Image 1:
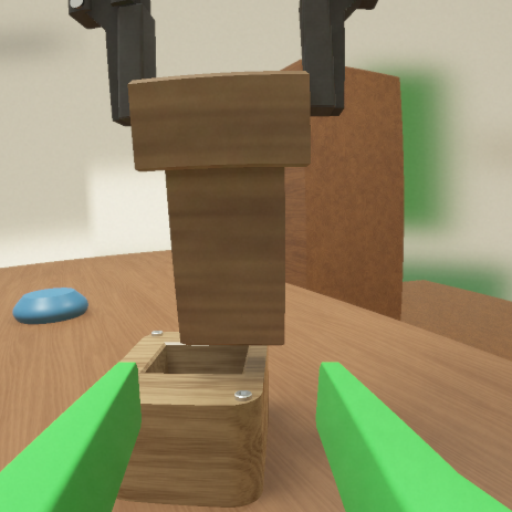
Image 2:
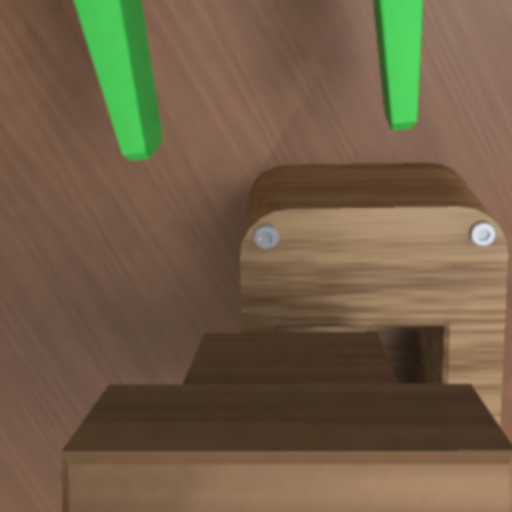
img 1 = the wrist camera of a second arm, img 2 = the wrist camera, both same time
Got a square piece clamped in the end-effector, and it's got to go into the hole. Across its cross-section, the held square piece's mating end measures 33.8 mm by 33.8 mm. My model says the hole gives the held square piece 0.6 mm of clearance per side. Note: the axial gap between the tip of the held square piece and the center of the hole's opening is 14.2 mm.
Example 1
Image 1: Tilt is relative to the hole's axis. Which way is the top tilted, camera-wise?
Toward the camera.

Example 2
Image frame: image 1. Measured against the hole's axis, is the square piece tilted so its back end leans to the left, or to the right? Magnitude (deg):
left, 1°

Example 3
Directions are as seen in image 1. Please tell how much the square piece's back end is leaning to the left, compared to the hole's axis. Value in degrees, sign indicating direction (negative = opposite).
+1

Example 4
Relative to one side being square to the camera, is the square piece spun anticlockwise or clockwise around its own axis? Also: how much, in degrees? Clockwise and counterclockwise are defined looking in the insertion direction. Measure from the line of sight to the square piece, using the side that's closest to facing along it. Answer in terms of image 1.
clockwise, 6°

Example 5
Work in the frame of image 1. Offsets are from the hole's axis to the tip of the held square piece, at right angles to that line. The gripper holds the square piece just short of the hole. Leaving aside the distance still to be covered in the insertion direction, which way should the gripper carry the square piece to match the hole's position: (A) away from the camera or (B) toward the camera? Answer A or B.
A

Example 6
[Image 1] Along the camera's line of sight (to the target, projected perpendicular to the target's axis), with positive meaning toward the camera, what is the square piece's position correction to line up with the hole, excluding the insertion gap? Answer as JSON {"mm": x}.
{"mm": -7.7}

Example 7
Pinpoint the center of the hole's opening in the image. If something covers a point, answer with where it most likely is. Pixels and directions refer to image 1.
(199, 356)

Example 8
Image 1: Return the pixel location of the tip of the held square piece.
(236, 323)

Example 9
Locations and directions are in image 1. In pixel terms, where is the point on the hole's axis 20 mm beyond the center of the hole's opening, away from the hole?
(197, 304)

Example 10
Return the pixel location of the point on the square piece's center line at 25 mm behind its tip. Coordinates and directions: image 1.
(233, 256)

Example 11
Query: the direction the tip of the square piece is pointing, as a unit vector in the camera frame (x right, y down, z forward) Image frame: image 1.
[0.04, 0.89, 0.46]

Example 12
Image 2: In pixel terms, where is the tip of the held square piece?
(291, 415)

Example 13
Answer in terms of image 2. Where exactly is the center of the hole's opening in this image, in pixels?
(361, 404)

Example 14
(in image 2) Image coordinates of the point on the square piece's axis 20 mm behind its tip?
(291, 453)

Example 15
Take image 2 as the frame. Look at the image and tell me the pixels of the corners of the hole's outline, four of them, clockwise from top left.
(278, 329), (445, 327), (440, 475), (280, 477)

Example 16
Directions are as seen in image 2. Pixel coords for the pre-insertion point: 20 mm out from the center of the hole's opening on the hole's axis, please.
(370, 457)

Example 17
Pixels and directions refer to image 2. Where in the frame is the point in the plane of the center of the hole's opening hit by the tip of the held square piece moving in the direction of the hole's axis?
(290, 380)

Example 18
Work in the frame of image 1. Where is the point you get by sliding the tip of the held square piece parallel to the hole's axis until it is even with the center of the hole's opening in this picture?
(237, 361)

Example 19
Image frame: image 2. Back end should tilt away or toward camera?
away

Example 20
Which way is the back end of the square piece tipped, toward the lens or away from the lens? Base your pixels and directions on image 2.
Toward the lens
